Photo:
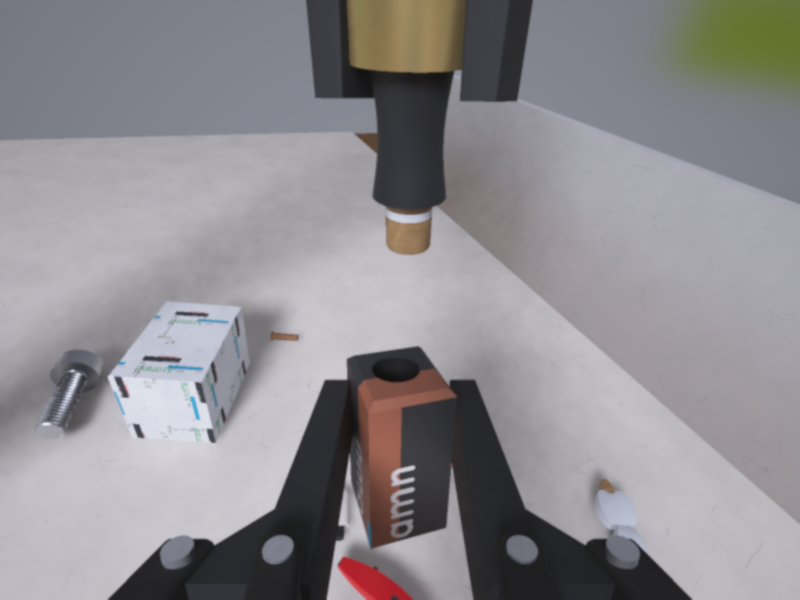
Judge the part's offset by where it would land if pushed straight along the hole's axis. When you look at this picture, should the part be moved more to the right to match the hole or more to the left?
left
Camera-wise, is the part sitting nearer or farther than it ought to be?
farther
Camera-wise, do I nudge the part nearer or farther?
nearer
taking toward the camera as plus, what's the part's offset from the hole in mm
-13 mm
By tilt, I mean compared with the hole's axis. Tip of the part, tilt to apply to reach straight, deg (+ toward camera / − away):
11°
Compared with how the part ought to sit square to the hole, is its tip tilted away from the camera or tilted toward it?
Away from the camera
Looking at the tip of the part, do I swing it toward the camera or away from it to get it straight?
Toward
